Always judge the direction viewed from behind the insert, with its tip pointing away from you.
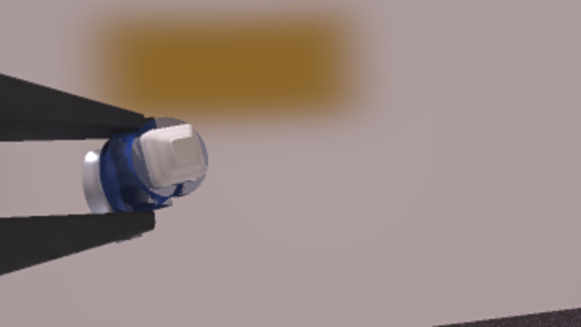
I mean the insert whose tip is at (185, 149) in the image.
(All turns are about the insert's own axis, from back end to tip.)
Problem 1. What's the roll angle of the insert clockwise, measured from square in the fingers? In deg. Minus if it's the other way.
10
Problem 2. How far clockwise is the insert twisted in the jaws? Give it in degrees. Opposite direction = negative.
10
